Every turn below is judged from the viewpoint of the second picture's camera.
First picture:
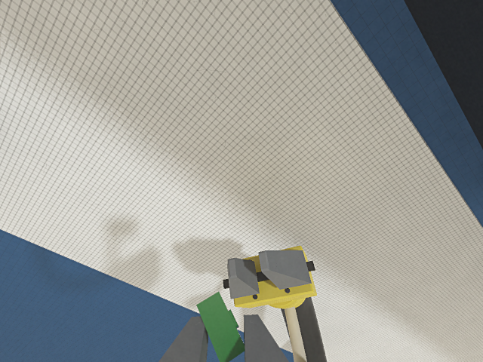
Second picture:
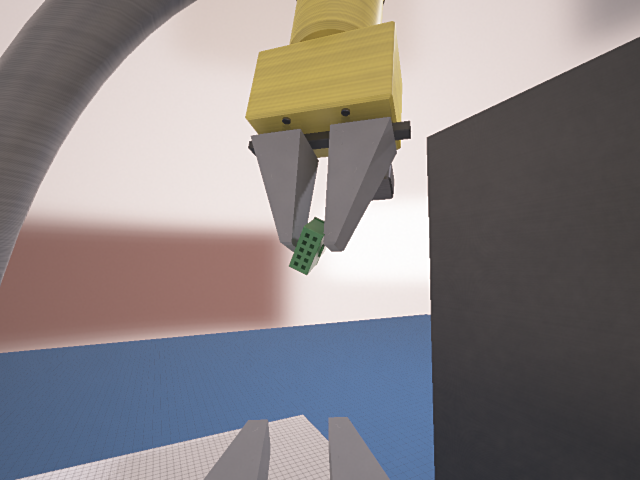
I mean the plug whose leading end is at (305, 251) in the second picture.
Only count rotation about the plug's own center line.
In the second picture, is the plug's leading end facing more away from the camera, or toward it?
toward
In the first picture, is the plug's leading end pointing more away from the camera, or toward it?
away
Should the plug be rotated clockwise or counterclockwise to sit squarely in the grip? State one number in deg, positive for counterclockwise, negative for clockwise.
27.7
